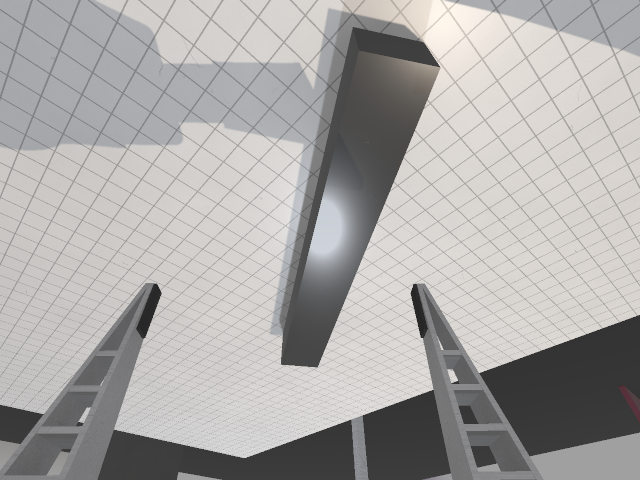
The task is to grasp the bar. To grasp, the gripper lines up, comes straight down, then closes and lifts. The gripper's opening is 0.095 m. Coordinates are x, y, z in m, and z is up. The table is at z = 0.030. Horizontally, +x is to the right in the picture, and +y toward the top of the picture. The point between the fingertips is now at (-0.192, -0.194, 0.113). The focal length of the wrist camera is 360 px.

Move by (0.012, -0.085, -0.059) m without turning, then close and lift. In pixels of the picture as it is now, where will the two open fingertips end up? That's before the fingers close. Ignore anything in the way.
(246, 294) and (389, 294)

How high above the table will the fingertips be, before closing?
0.024 m

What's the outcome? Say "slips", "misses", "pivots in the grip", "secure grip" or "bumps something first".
secure grip
